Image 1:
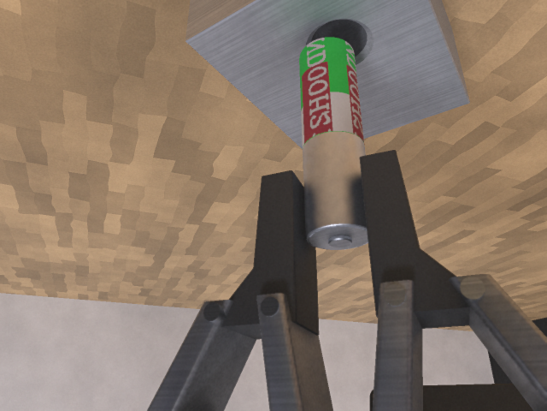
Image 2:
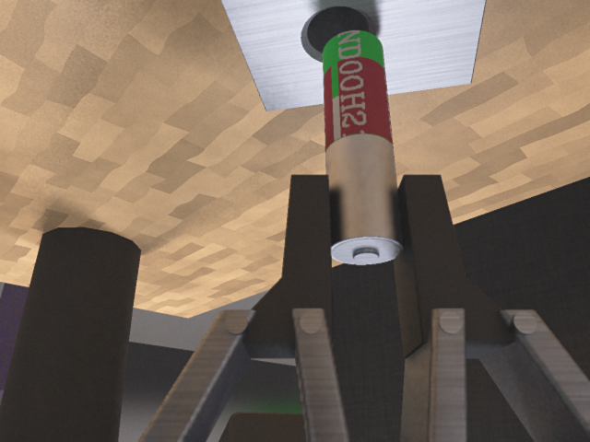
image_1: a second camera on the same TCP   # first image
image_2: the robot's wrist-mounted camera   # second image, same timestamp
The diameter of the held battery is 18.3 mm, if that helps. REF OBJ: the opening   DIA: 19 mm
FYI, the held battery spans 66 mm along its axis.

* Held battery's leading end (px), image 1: (326, 57)
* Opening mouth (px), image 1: (339, 46)
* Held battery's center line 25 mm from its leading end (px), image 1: (331, 118)
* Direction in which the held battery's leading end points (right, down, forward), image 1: [0.00, -0.90, 0.44]
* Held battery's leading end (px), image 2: (352, 53)
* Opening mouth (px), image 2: (338, 37)
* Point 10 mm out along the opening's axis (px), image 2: (339, 61)
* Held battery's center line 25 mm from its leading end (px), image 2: (356, 119)
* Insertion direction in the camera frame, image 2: [0.00, -0.90, 0.44]
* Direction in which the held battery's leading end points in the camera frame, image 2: [0.00, -0.90, 0.43]
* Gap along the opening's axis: 5.1 mm
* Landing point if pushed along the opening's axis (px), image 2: (351, 41)
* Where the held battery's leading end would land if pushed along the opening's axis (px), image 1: (325, 46)

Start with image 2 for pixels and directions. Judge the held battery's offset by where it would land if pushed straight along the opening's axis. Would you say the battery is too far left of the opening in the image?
No
